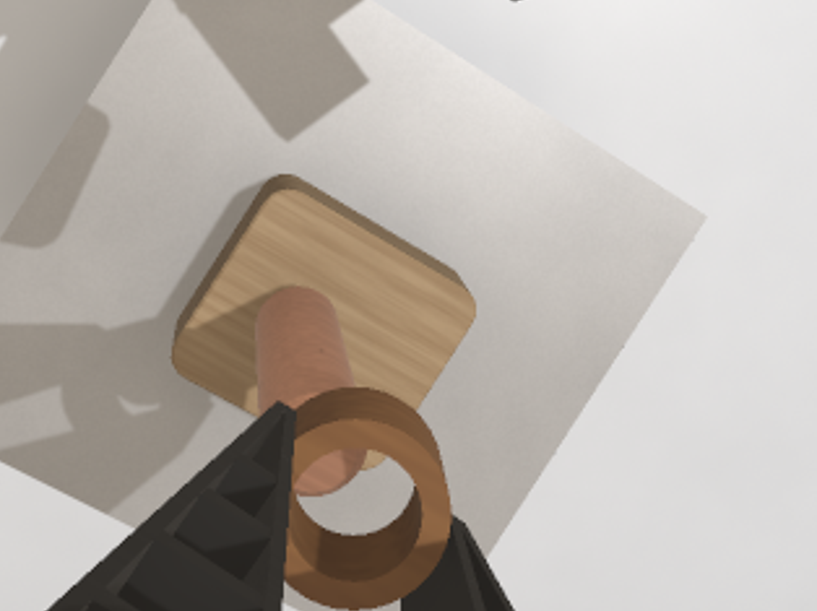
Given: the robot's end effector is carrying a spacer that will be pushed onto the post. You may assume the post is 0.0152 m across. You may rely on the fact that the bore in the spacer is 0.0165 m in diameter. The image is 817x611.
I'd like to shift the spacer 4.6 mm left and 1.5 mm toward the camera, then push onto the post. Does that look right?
Not yet. Tilt the spacer's rear end 5.7 deg right and 5.9 deg away from the camera, pivoting on its leading end. Then make that move, and slide it straight on.
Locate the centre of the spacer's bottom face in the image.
[353, 473]
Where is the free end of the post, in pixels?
[315, 453]
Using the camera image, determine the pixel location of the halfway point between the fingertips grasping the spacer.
[348, 497]
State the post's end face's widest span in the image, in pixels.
83 px
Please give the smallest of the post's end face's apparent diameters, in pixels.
75 px
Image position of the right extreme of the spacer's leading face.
[440, 457]
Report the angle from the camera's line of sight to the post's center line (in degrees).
31.4 deg
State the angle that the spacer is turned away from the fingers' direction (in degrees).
0.0 deg
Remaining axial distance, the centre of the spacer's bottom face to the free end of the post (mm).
4.1 mm
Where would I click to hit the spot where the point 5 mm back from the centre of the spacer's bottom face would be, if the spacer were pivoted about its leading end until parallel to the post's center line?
[358, 496]
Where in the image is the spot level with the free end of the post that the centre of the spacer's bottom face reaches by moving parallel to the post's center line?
[350, 456]
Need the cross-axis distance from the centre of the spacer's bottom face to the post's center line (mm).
4.8 mm
